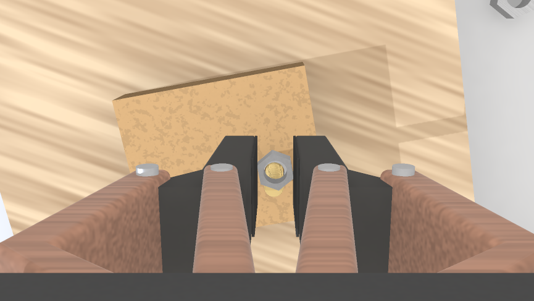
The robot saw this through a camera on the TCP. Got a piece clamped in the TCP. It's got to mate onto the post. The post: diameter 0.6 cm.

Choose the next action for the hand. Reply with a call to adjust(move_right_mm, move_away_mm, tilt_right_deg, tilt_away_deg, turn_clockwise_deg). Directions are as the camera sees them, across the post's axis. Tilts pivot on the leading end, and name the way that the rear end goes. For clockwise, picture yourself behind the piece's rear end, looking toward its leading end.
adjust(-0.4, 7.1, 0, 0, 0)
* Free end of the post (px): [274, 187]
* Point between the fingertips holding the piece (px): [275, 169]
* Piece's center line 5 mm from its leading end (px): [275, 172]
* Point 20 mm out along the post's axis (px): [273, 209]
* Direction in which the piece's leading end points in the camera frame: [0.01, -0.25, 0.97]
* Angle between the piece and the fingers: 1 degree
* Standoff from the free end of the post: 0.31 cm
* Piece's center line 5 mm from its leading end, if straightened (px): [275, 172]
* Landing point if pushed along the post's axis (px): [275, 165]
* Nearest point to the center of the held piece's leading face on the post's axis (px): [273, 190]
